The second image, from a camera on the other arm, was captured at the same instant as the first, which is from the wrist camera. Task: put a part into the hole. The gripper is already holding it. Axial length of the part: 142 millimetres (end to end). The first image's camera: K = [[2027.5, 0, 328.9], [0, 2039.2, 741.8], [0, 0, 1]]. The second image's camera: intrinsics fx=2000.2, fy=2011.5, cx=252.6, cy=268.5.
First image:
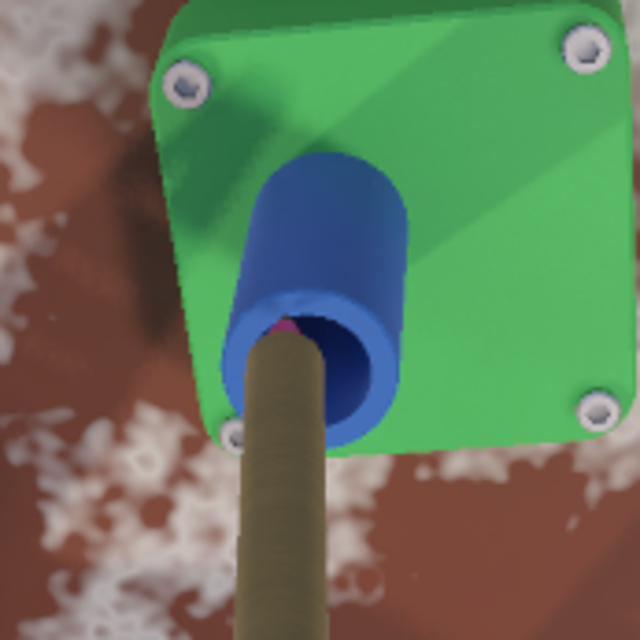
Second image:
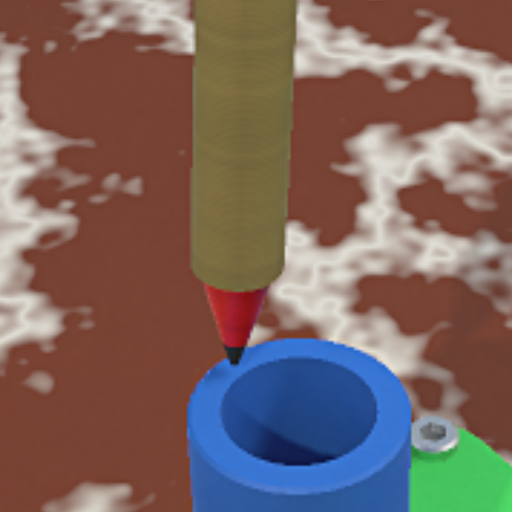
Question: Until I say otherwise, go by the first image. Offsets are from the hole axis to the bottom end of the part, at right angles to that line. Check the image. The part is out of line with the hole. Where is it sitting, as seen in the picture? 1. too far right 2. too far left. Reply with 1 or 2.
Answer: 2

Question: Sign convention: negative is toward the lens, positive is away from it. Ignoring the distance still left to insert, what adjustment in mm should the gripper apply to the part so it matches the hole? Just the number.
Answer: 7

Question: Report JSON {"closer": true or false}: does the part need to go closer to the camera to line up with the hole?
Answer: {"closer": false}

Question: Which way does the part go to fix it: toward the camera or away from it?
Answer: Away from the camera, 7 mm.

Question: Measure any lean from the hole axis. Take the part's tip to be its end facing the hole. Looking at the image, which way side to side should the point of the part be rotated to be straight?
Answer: Right

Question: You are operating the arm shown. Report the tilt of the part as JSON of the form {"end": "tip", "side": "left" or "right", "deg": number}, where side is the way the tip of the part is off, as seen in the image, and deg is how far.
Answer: {"end": "tip", "side": "left", "deg": 4.0}

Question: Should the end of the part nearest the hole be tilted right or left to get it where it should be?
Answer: right
